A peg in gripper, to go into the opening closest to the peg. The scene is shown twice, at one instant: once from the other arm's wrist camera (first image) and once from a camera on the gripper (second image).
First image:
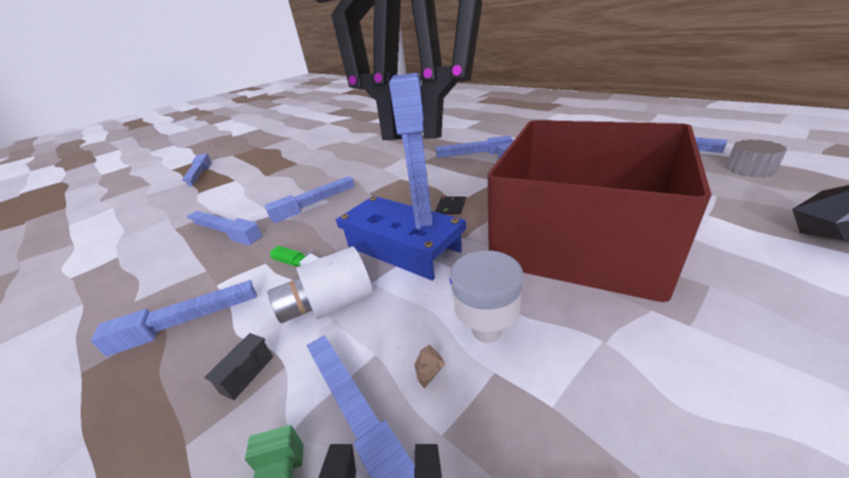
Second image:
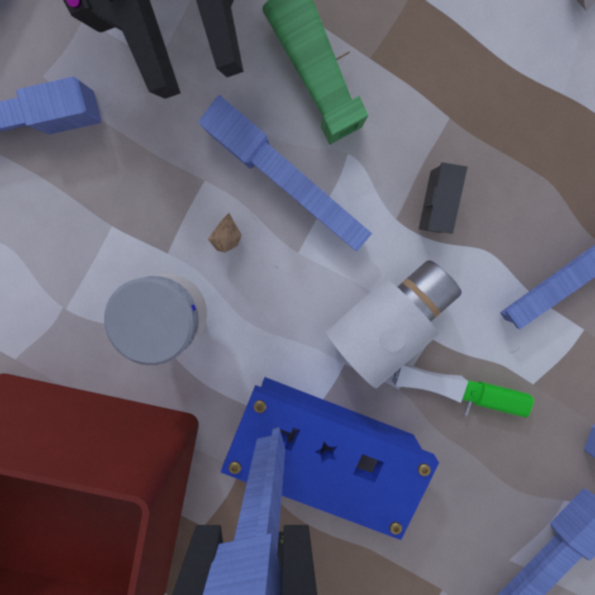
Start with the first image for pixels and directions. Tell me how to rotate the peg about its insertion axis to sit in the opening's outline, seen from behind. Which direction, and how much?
Clockwise, 35.2 degrees
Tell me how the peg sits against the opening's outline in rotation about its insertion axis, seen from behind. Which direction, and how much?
Counterclockwise, 35.2 degrees
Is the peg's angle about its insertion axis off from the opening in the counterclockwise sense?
Yes.
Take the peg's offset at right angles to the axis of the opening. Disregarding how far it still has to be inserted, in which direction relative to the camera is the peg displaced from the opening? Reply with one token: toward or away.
toward
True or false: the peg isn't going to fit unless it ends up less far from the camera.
False
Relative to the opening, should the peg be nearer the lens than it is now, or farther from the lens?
Farther
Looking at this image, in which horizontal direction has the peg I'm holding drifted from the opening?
To the right.
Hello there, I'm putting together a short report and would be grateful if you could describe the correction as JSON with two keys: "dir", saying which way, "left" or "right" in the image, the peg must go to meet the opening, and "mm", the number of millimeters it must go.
{"dir": "left", "mm": 4.7}
